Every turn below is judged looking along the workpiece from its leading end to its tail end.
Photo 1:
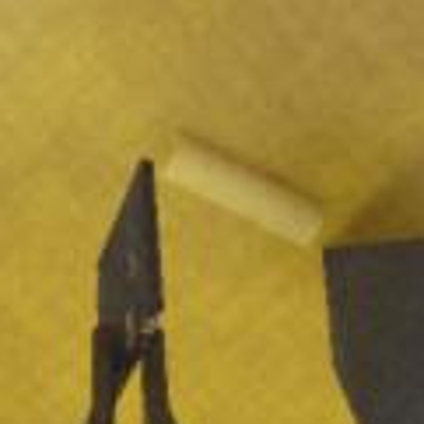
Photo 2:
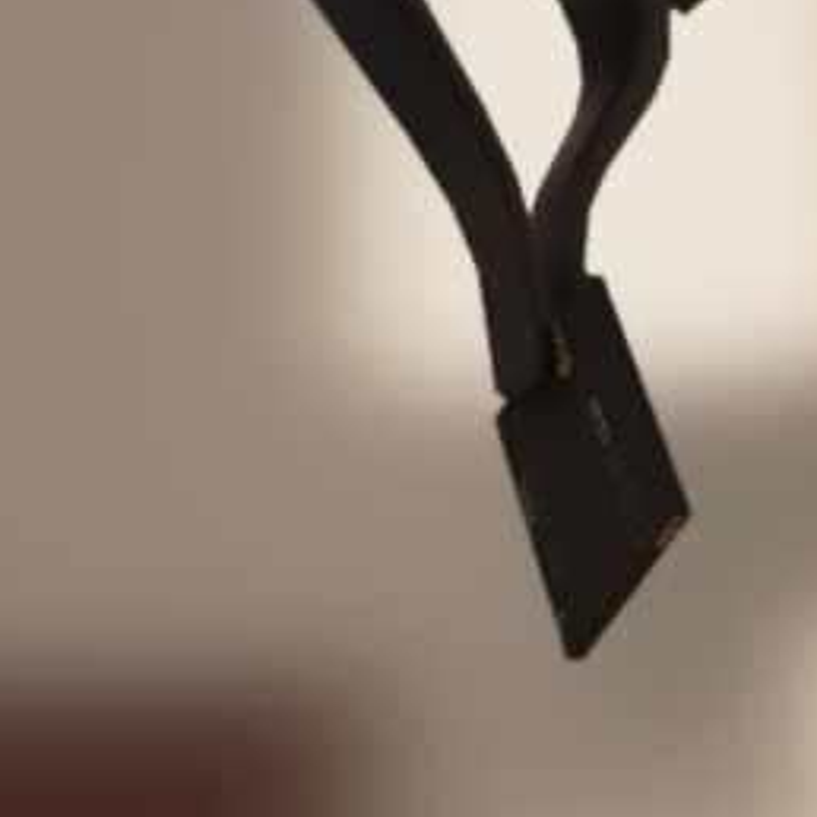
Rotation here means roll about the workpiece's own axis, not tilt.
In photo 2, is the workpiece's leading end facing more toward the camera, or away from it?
toward
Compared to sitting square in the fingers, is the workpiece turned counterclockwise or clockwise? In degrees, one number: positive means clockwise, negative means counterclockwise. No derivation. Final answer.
-15
